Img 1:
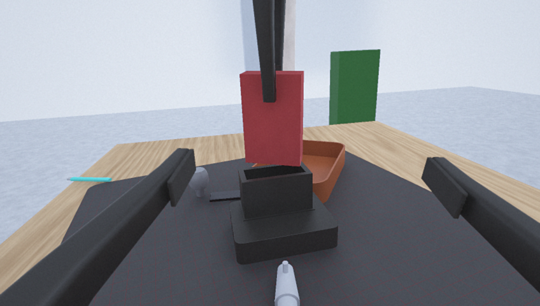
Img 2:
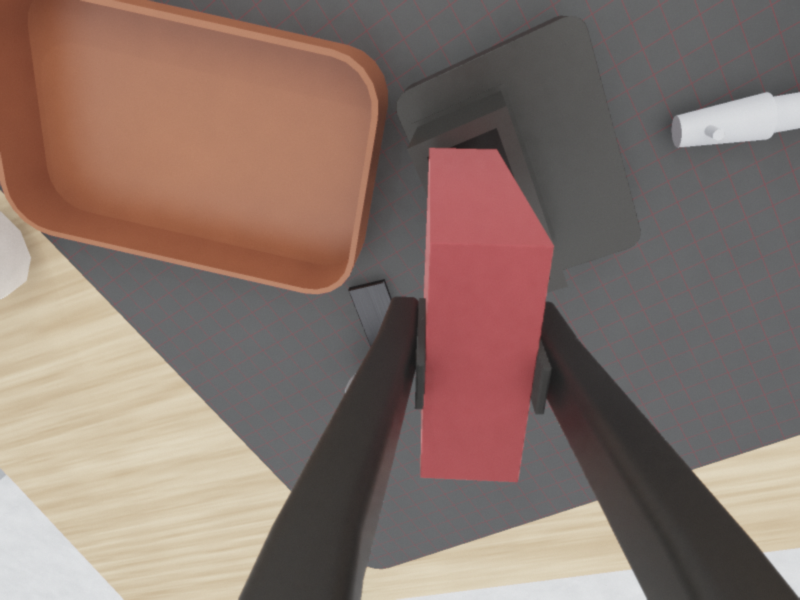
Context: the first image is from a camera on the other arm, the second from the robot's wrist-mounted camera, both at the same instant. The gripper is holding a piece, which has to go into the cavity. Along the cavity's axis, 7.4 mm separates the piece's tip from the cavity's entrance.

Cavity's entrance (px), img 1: (273, 171)
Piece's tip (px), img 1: (274, 160)
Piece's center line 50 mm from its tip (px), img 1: (273, 113)
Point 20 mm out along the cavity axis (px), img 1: (273, 152)
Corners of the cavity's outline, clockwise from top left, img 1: (243, 170), (298, 163), (305, 171), (246, 179)
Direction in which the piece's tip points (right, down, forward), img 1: [0.03, 0.91, 0.40]
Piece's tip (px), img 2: (457, 230)
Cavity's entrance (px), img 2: (491, 220)
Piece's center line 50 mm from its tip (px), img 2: (466, 292)
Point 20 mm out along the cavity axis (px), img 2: (493, 241)
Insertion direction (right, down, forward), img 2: [0.12, -0.47, 0.87]
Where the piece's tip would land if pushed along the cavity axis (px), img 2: (458, 223)
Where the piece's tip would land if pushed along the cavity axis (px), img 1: (274, 166)
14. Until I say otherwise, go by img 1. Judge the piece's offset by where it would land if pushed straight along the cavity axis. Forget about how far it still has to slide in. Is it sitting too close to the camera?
No
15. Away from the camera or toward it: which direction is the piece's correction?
Toward the camera.
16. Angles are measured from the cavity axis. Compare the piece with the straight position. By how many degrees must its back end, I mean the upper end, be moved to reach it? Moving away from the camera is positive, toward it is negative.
+4°
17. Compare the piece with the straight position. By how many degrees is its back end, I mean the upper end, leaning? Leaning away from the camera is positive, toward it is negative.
-4°
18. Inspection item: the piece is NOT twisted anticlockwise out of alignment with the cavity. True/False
True
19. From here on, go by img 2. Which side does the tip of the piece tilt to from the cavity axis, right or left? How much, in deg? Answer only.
Left, 4 degrees
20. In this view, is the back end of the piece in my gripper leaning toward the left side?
No
